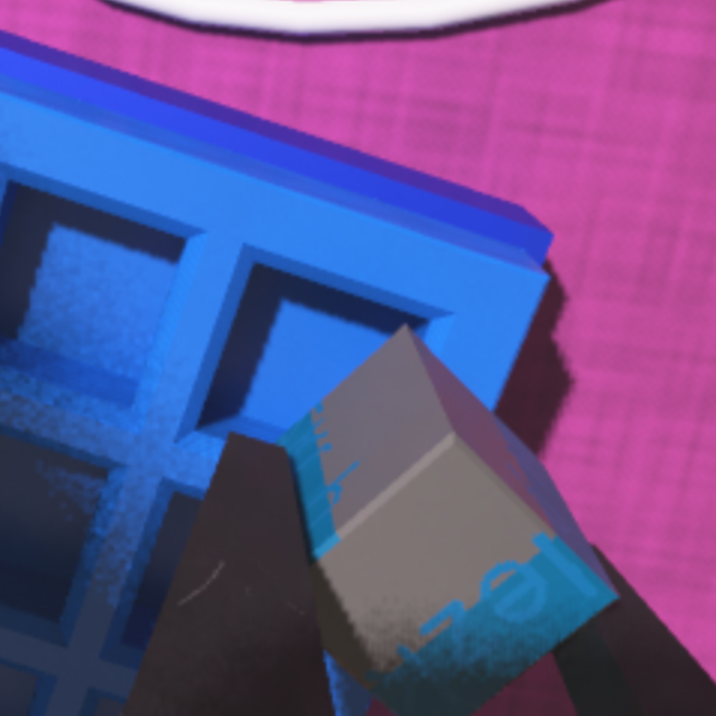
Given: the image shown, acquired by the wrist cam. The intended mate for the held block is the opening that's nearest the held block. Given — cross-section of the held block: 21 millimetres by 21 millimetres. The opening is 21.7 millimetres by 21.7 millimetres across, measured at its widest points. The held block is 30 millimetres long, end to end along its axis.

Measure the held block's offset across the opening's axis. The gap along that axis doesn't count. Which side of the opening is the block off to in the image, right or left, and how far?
Right, 7 mm
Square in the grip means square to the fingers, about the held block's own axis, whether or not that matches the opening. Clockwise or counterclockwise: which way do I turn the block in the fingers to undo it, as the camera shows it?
counterclockwise
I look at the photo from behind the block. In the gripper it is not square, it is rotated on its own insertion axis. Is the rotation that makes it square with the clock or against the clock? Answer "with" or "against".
against
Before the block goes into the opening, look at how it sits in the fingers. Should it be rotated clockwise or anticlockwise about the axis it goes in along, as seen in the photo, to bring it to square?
It should be rotated anticlockwise.
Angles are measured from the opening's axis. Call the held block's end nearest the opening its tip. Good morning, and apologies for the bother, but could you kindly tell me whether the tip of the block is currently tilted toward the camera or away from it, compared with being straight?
Toward
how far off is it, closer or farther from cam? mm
farther, 4 mm
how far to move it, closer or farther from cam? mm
closer, 4 mm
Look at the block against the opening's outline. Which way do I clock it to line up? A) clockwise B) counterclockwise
B
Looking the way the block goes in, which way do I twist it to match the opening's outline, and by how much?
Counterclockwise, 26.8°
